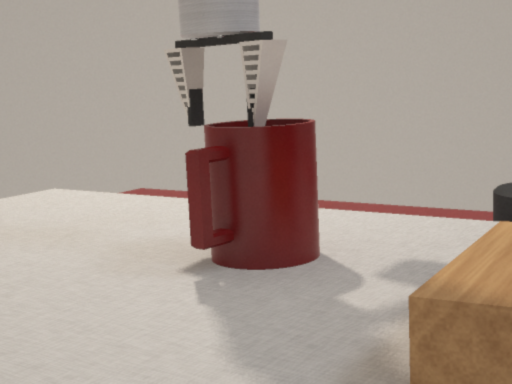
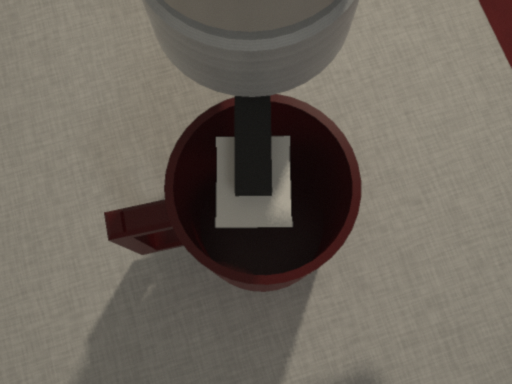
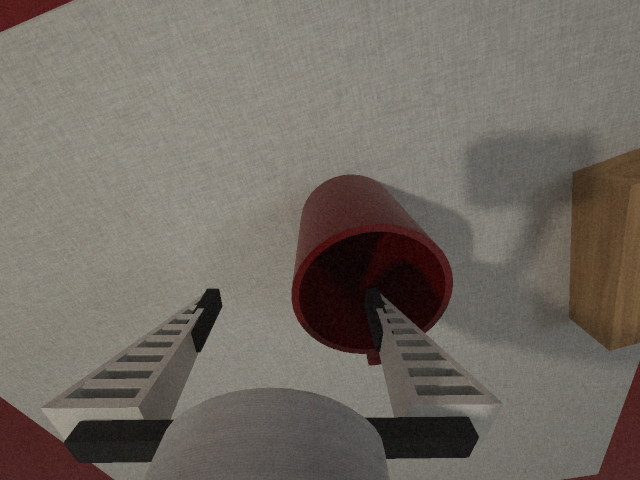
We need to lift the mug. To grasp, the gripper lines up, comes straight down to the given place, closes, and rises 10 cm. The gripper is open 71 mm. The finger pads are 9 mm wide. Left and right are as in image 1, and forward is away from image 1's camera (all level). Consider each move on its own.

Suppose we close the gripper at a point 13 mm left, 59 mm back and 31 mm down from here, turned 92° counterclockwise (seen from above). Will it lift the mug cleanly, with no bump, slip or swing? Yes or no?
Yes

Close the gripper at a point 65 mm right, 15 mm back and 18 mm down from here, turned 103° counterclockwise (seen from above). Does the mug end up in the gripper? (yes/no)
yes

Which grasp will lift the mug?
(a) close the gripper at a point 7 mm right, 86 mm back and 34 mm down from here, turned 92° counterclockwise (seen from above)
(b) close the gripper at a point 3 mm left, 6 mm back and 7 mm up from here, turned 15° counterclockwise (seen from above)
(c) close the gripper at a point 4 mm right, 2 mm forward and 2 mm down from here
(c)

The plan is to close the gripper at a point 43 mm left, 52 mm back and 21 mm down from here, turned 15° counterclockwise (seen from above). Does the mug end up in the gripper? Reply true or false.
false
